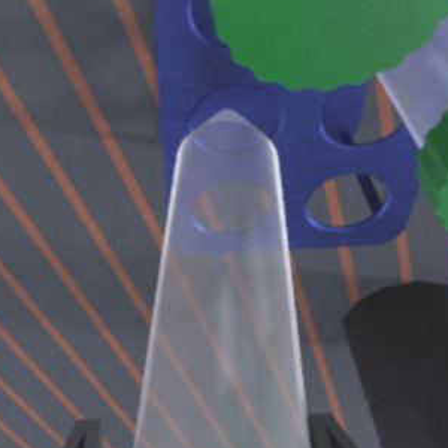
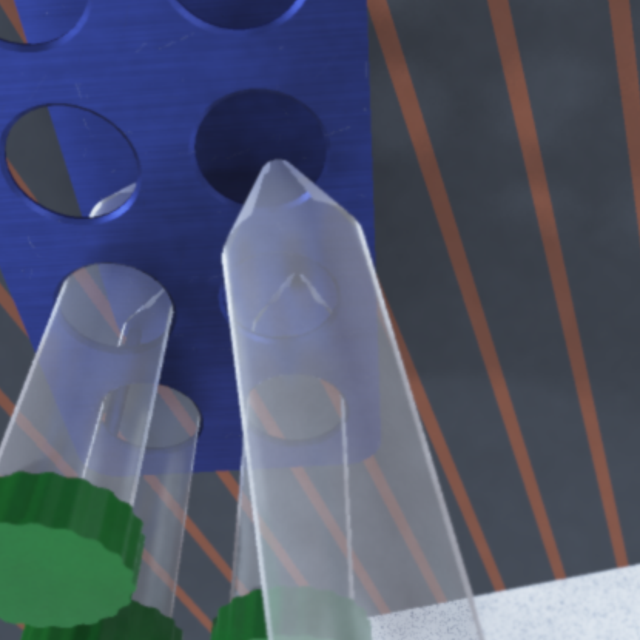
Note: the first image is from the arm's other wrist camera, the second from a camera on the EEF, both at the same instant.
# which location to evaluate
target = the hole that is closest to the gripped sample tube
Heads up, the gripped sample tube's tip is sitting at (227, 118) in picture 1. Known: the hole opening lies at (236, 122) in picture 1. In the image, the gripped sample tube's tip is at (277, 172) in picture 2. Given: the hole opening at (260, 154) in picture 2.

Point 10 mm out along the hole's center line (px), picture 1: (241, 143)
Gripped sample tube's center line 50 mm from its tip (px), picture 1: (225, 226)
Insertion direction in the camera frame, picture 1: [-0.01, -0.63, 0.78]
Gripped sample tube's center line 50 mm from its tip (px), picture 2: (317, 362)
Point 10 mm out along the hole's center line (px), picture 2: (258, 179)
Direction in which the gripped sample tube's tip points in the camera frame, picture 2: [-0.17, -0.72, 0.67]
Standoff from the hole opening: 2 mm
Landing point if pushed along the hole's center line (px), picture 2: (277, 167)
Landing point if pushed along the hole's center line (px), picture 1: (226, 114)
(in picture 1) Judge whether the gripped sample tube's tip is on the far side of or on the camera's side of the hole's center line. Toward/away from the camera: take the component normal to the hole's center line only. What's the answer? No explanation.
Camera's side
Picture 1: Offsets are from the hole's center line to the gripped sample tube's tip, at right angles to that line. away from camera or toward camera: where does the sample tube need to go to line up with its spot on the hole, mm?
away from camera, 4 mm
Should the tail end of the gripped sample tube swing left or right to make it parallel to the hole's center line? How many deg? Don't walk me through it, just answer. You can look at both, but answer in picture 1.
Right, 6.4°
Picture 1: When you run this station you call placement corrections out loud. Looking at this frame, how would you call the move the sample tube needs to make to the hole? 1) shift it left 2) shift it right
2
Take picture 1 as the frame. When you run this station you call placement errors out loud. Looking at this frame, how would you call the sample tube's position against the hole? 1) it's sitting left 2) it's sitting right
1
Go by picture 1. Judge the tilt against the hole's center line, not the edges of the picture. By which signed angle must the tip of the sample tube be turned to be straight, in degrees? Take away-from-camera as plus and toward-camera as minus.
-10.5°
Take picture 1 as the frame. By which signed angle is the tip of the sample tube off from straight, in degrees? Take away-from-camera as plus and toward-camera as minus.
+10.5°
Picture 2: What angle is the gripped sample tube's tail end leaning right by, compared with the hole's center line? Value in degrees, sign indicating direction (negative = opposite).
9.9
